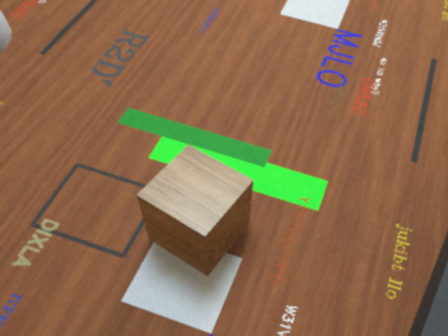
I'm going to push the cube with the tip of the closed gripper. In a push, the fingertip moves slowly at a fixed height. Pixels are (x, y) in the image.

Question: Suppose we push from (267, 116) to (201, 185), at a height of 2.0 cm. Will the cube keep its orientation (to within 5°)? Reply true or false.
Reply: false
